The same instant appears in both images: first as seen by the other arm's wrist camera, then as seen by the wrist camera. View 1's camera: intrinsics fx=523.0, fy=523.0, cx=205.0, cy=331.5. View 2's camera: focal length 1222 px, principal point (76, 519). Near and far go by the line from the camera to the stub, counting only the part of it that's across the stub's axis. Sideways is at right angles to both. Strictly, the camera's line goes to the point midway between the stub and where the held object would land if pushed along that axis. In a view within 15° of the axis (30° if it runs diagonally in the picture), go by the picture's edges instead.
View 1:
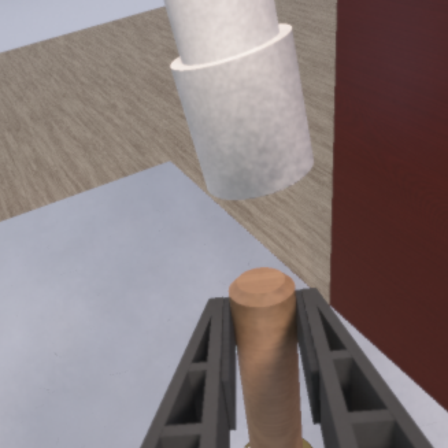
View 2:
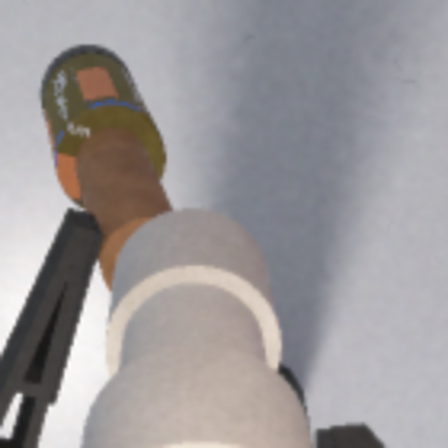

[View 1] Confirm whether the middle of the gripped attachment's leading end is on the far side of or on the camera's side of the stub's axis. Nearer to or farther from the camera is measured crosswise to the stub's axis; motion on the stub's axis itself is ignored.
Far side

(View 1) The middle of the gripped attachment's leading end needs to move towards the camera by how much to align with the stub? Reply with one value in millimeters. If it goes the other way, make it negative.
+5.8

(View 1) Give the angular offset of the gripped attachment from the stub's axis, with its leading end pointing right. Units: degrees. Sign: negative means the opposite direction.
+8

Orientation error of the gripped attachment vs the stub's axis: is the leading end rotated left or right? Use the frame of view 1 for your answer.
Right

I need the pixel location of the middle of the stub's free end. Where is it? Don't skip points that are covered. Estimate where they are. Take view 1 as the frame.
(260, 279)

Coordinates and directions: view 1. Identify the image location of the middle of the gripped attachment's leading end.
(259, 174)

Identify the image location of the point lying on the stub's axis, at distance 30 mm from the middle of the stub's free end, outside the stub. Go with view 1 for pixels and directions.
(247, 138)

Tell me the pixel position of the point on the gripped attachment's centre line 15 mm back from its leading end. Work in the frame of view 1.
(241, 96)

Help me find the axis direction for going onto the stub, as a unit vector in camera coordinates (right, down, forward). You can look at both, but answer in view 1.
[0.14, 0.79, 0.60]

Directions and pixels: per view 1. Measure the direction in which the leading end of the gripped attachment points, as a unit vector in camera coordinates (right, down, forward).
[0.28, 0.75, 0.60]

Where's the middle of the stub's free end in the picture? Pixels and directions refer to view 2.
(147, 267)

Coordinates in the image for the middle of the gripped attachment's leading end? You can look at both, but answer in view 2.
(190, 284)

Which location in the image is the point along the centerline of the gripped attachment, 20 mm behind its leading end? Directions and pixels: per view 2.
(191, 339)

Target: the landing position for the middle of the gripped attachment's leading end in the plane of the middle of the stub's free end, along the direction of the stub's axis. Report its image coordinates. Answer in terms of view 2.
(169, 234)

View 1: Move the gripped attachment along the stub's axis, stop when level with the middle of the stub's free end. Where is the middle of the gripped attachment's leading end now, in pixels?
(267, 265)

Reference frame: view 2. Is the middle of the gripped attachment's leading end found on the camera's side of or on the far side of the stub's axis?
Camera's side

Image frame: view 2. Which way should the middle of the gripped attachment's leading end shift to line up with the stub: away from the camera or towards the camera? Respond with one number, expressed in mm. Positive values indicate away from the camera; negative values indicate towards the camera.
+3.5
